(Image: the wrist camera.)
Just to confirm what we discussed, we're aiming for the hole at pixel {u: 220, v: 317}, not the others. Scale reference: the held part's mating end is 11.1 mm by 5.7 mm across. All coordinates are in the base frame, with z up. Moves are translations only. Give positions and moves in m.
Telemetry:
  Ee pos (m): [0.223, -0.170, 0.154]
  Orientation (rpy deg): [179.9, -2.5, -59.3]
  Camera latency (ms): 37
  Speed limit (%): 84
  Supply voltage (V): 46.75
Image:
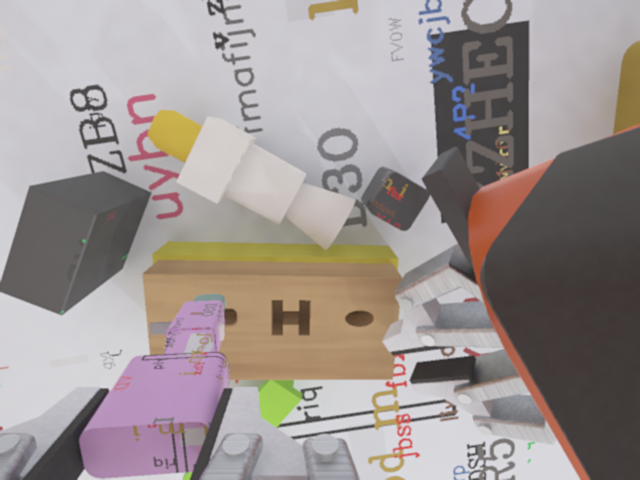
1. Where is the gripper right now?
[0.223, -0.170, 0.154]

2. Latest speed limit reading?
84%

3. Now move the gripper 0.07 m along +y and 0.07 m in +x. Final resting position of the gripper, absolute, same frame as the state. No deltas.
[0.293, -0.100, 0.154]
